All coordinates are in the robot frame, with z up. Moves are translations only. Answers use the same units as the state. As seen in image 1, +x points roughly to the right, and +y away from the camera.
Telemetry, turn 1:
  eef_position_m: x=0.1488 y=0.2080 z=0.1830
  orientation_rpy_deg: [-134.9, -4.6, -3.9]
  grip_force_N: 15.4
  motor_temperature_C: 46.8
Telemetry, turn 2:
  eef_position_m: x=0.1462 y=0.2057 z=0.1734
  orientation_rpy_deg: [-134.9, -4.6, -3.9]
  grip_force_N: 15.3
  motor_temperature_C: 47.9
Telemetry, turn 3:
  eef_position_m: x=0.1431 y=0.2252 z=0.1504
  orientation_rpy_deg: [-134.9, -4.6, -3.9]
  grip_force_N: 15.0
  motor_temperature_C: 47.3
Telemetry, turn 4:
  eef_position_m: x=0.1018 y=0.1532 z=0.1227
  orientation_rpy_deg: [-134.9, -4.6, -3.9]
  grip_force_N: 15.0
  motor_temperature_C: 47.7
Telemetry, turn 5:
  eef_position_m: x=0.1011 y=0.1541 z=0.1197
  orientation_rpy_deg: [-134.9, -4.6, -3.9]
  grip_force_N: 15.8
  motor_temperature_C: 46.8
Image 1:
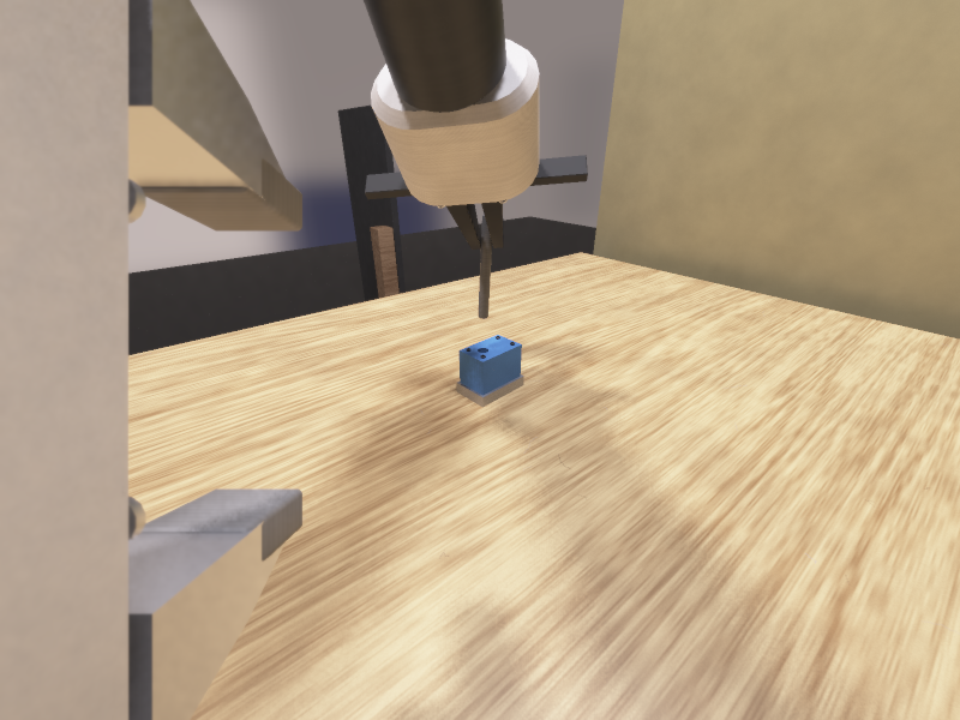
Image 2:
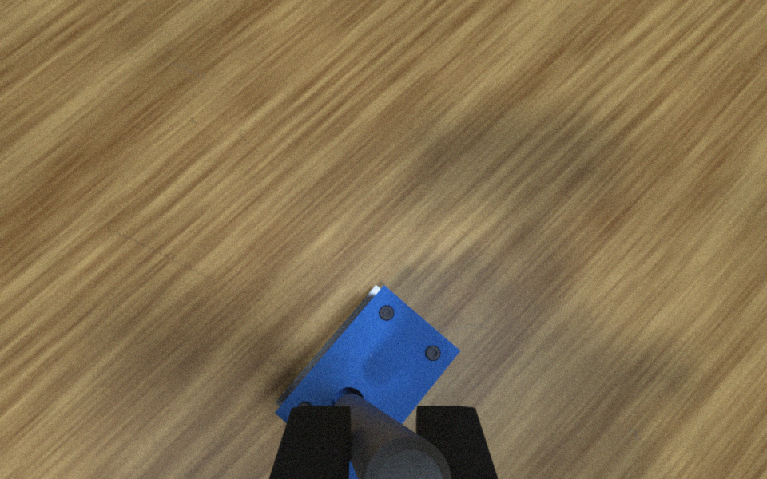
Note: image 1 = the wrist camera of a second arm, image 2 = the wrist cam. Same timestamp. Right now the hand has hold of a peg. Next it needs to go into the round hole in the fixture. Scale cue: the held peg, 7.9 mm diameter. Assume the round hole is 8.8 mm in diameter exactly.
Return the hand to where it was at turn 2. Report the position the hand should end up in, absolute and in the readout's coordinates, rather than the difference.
x=0.1462 y=0.2057 z=0.1734
